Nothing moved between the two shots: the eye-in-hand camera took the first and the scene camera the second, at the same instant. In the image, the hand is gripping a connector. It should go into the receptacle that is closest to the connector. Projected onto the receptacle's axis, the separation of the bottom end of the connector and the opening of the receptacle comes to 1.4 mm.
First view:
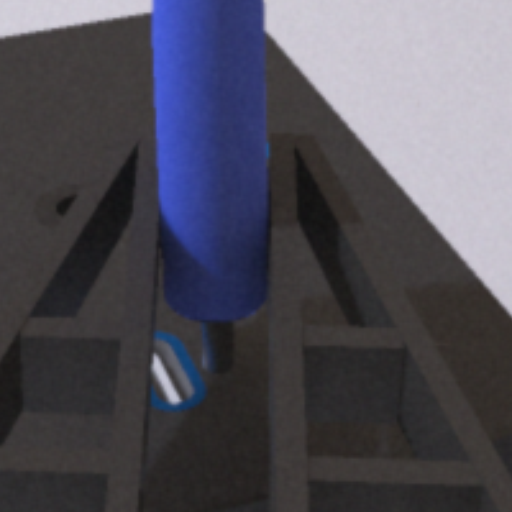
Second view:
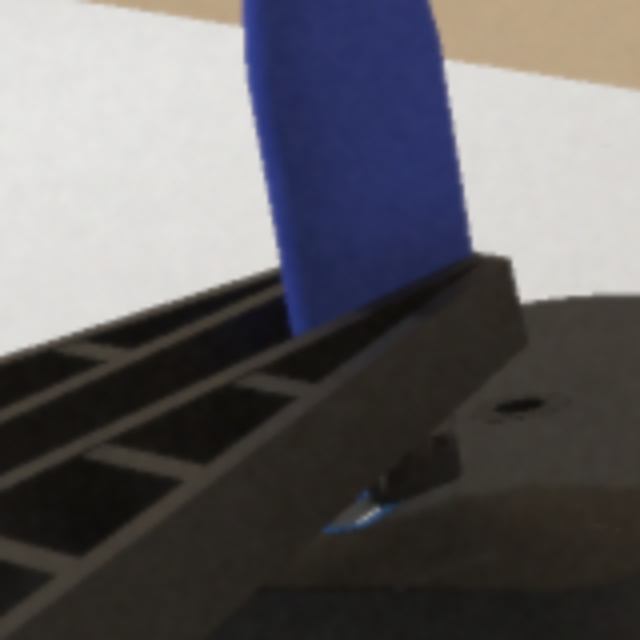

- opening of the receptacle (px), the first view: (163, 370)
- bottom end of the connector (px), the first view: (218, 344)
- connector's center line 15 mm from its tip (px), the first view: (214, 184)
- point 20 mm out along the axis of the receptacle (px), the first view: (154, 154)
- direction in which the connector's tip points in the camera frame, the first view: [0.03, 0.92, 0.39]
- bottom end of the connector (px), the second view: (417, 490)
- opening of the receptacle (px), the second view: (364, 508)
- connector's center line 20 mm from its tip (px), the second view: (371, 220)
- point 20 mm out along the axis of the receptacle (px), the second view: (317, 241)
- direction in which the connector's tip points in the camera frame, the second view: [0.13, 0.93, 0.34]
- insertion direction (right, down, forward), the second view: [0.13, 0.93, 0.33]
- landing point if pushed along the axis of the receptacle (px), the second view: (420, 508)
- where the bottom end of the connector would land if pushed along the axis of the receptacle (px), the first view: (219, 358)
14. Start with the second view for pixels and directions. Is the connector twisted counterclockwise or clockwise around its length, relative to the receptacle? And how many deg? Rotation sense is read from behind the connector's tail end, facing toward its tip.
19.9 deg clockwise
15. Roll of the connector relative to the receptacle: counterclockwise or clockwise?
clockwise
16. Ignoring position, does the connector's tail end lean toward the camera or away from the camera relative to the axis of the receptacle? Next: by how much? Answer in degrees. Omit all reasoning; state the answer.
0.2 deg toward
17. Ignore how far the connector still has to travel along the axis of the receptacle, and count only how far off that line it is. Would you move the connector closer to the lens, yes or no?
No
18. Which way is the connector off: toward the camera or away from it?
Toward the camera, 2.5 mm.
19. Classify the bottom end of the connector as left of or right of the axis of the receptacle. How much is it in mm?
4.0 mm right
